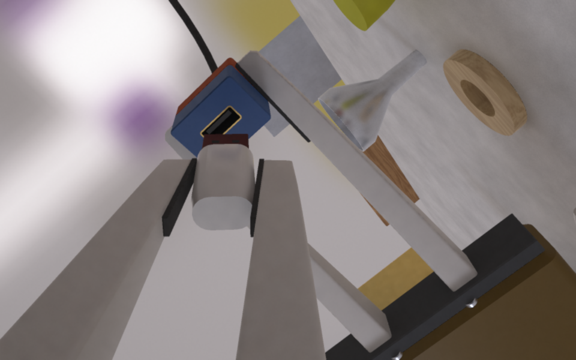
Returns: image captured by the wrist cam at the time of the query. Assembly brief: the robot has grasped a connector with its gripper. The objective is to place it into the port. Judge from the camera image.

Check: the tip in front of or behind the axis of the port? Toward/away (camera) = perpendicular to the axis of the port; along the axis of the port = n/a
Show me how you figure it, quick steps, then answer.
Tip at (226, 141), port at (220, 125)
Gap along the axis ≈ 16.0 mm
Pushed straight in, it lands at (227, 121)
Its miss has a component of 4.4 px toward the viewer
Scale that way ≈ 3.14 px/mm
Offset = 4.4 / 3.14 = 1.4 mm
Answer: in front

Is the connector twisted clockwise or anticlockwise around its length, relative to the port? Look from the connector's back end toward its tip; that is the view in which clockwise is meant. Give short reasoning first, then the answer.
Across its tip, its midline runs from (204, 141) to (248, 140)
Matched to the port, that would run from (211, 155) to (242, 126)
So it's rolled about 43° clockwise
Answer: clockwise

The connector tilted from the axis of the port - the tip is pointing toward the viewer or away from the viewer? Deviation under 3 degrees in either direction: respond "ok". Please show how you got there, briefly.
If it were straight, the connector would be seen about 22° from end-on
It's seen about 22° from end-on
Its back end leans 22 - 22 = 0°
Answer: ok
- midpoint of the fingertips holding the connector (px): (228, 166)
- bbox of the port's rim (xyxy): [200, 106, 240, 143]
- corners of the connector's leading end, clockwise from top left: (203, 134), (248, 133), (248, 148), (204, 149)
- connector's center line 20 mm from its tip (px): (225, 172)
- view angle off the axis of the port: 20 degrees
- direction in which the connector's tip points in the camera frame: [-0.09, -0.43, 0.90]
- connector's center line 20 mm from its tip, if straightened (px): (224, 172)
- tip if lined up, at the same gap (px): (219, 145)
